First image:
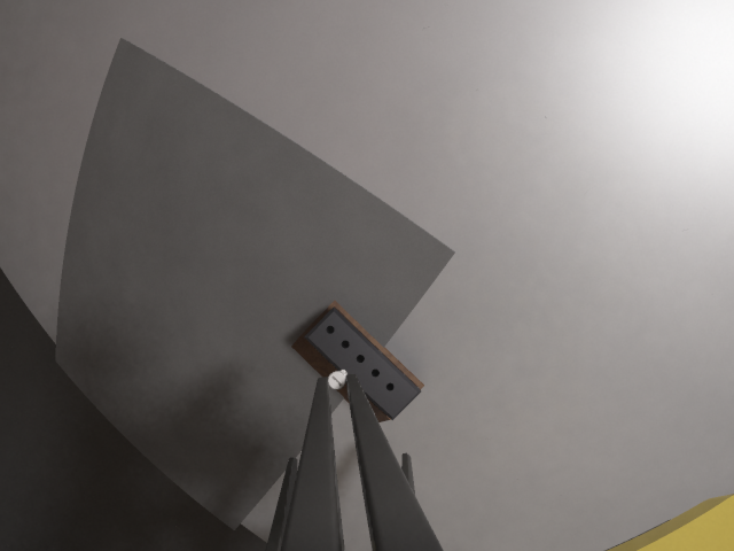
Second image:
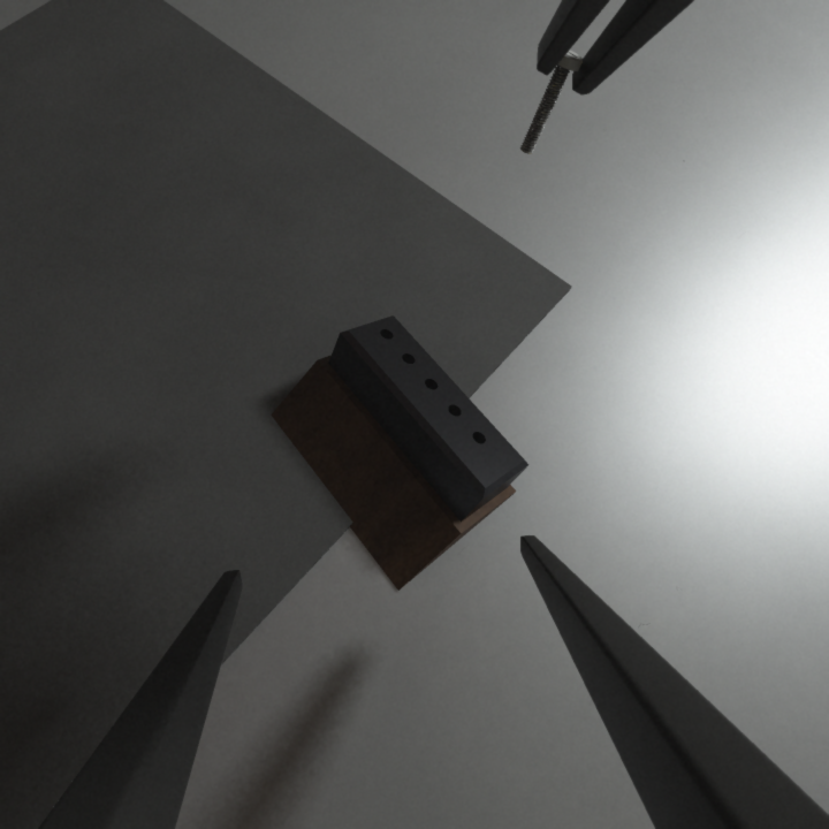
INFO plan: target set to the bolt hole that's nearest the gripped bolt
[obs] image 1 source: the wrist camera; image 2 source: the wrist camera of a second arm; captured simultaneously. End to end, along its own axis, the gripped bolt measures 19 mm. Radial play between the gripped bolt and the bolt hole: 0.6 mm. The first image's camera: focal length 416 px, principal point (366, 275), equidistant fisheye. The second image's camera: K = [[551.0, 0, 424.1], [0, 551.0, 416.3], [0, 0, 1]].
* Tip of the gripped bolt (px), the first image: (342, 373)
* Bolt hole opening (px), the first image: (345, 344)
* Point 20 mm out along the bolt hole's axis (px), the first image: (344, 348)
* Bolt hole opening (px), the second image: (408, 358)
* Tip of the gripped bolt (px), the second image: (526, 151)
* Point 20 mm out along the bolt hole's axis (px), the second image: (433, 311)
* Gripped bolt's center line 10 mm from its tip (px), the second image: (548, 102)
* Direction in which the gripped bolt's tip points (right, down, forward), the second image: [-0.31, 0.64, 0.70]
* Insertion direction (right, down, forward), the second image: [-0.38, 0.59, 0.71]
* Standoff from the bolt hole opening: 0.0699 m
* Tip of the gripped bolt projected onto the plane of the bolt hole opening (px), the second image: (409, 366)
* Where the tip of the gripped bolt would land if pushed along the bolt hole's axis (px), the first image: (346, 350)
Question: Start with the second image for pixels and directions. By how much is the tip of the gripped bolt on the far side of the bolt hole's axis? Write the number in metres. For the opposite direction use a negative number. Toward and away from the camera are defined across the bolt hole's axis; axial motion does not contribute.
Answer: -0.0030
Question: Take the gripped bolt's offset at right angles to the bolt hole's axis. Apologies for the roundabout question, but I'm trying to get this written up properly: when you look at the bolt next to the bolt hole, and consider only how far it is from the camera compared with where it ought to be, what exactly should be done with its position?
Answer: Move it farther from the camera
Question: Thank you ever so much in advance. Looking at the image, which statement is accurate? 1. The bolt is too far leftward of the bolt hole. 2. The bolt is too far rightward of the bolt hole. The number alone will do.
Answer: 2
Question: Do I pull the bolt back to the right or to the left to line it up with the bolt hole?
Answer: left
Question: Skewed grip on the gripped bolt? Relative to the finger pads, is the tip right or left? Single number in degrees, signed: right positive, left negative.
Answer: 7
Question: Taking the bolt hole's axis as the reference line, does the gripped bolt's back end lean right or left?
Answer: Left
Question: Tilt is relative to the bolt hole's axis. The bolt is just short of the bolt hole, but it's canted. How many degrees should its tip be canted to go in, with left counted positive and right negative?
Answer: +5°
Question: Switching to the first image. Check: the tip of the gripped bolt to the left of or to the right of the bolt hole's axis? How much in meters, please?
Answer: Right, 0.0005 m
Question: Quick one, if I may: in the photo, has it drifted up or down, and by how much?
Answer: Down, 3.3 mm
